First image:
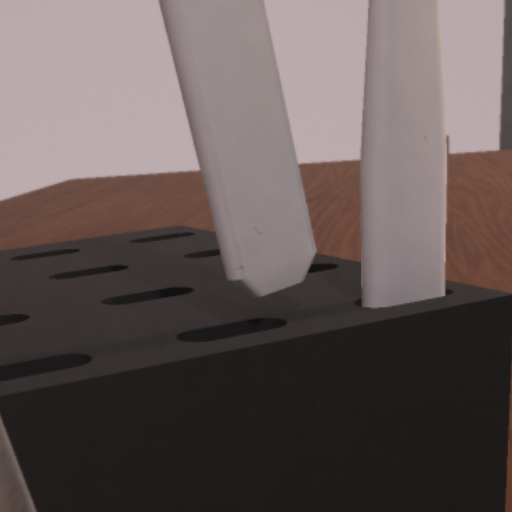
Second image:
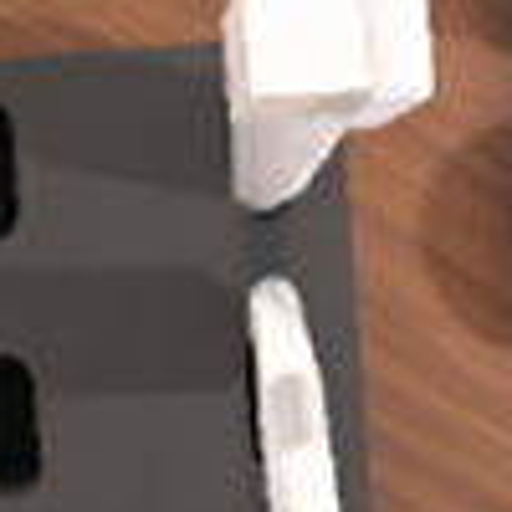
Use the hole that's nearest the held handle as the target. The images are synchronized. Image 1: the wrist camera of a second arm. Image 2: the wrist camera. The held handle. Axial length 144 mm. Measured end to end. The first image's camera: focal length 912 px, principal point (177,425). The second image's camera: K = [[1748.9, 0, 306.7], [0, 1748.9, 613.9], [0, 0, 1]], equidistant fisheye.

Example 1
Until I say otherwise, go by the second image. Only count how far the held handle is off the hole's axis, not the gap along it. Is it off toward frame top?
Yes
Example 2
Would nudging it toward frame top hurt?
Yes
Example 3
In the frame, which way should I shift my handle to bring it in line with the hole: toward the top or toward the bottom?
bottom
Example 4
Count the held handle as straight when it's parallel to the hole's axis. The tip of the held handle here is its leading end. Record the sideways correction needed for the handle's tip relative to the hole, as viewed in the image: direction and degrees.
Left, 4°
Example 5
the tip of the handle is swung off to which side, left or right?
right
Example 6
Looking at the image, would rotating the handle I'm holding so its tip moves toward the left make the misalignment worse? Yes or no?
No
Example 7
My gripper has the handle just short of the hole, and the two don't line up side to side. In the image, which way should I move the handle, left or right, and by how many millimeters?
Right, 1.1 mm
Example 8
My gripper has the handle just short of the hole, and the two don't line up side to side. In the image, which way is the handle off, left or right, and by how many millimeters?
Left, 1.1 mm
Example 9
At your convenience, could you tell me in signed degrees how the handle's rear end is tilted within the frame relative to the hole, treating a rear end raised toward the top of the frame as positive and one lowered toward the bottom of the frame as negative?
-9°
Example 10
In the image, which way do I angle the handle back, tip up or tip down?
Tip down
